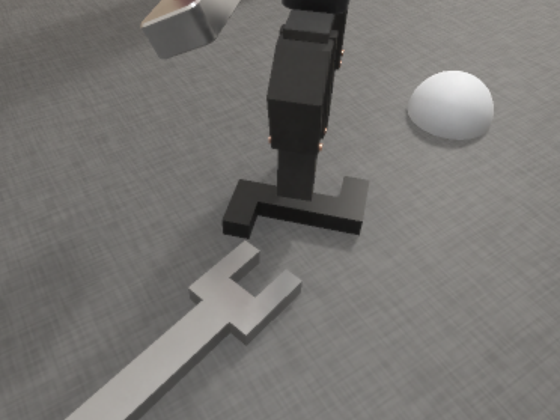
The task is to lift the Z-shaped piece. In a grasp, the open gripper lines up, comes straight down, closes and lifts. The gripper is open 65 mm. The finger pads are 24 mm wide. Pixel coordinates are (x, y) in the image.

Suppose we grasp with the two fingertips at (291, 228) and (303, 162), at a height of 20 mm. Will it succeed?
No.
